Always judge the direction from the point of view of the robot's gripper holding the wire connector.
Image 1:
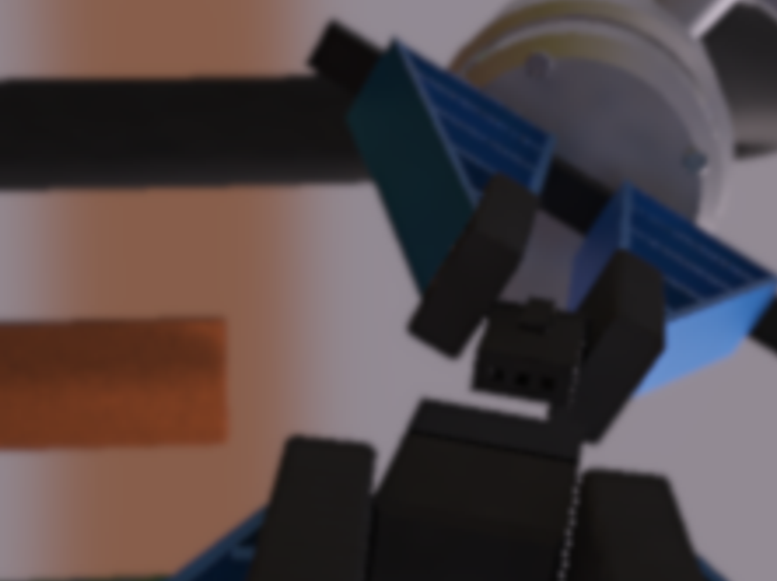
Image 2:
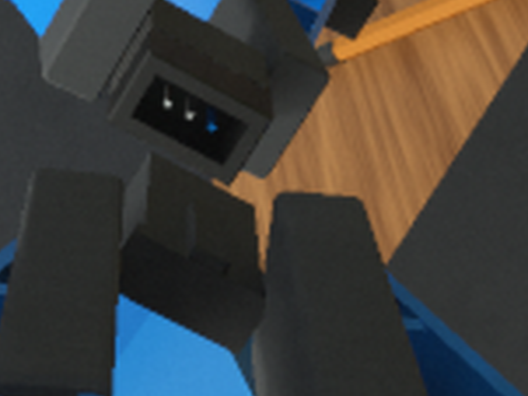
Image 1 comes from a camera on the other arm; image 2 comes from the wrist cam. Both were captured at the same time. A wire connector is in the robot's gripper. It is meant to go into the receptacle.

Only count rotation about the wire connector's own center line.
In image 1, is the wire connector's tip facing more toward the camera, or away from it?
Toward
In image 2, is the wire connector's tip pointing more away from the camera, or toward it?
Away
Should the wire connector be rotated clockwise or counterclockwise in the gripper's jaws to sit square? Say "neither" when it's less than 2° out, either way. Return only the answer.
Counterclockwise
